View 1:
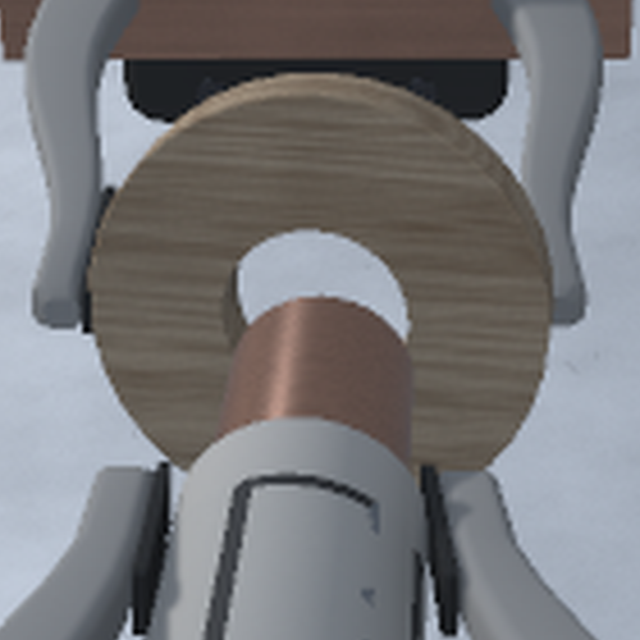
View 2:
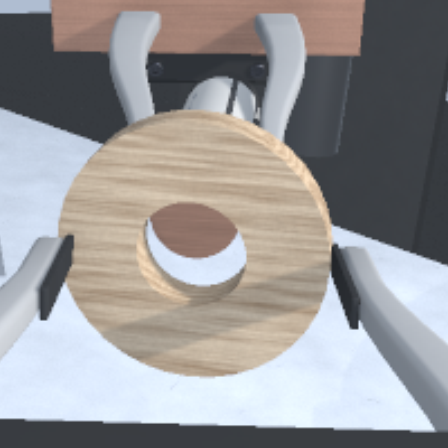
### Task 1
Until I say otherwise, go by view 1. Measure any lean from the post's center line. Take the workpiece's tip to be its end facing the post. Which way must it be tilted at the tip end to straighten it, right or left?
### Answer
right

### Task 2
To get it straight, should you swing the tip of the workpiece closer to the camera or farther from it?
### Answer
farther

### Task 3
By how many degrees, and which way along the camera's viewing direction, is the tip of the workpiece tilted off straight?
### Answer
3.0° toward the camera

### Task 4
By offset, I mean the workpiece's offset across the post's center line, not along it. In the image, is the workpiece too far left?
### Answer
Yes

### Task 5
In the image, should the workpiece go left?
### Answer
No

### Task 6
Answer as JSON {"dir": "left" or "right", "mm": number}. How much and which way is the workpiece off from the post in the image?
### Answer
{"dir": "left", "mm": 1.7}
